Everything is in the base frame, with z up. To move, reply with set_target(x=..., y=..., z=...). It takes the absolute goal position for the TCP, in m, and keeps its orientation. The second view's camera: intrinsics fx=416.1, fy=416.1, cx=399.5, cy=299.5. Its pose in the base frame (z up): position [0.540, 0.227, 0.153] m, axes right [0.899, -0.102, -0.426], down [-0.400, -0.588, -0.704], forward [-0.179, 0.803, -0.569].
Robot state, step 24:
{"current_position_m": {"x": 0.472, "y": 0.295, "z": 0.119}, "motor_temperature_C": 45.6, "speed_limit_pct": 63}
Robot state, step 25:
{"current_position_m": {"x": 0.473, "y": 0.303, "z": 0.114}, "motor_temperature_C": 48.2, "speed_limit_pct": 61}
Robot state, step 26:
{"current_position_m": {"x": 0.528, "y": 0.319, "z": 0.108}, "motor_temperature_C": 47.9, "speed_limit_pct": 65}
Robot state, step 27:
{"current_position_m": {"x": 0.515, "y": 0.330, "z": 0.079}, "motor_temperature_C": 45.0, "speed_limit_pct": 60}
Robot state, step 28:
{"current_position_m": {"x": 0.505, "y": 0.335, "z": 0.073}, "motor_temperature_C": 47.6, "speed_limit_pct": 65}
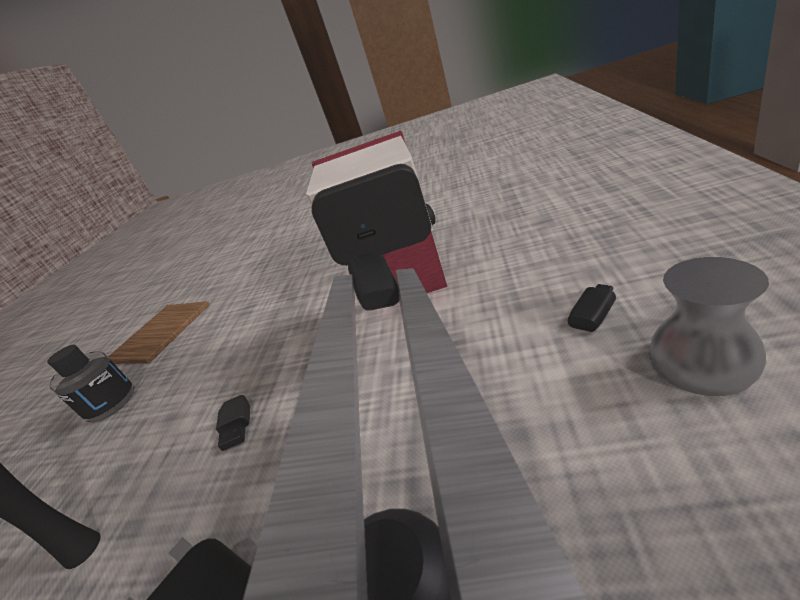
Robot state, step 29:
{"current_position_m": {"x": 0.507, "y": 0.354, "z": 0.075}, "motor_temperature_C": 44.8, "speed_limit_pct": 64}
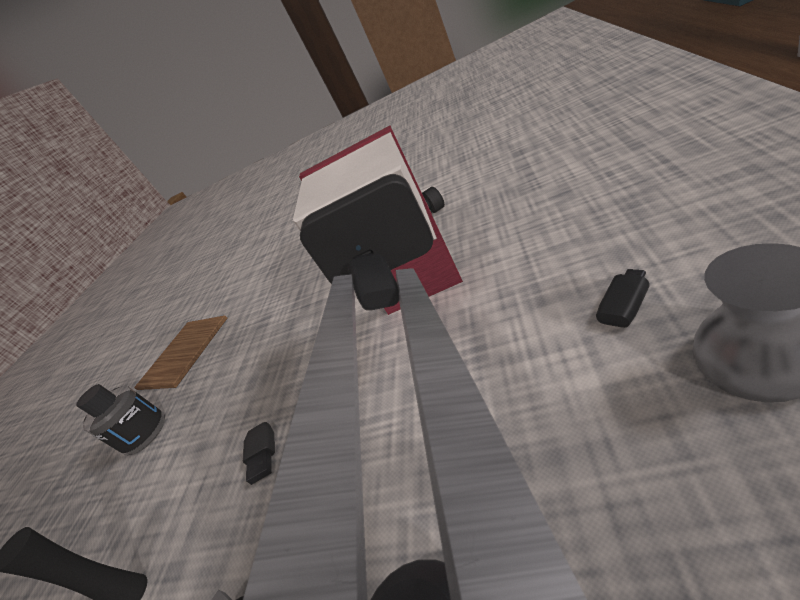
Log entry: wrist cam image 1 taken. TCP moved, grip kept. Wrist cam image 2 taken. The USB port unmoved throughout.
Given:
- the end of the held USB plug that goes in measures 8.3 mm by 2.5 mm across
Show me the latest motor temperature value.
44.8 C
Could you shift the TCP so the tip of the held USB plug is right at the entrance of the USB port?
set_target(x=0.507, y=0.355, z=0.075)
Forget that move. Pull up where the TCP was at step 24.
{"x": 0.472, "y": 0.295, "z": 0.119}
